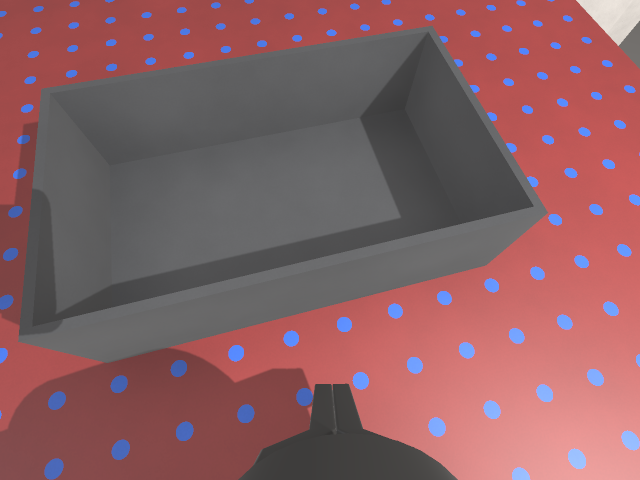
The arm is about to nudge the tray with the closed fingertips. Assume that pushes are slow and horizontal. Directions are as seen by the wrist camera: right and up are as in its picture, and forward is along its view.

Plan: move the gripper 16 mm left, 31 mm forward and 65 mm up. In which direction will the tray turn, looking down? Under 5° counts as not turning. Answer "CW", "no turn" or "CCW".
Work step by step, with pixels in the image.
The push goes from (331, 400) to (295, 239).
In the image, it goes mostly up.
The center of mass is at (281, 192).
The push's line passes through the center of mass.
Pushing up, through the center of mass, slides it with almost no turn.
Answer: no turn

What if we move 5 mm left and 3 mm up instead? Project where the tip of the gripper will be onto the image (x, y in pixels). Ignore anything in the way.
(318, 392)

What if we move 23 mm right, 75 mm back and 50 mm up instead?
(468, 317)
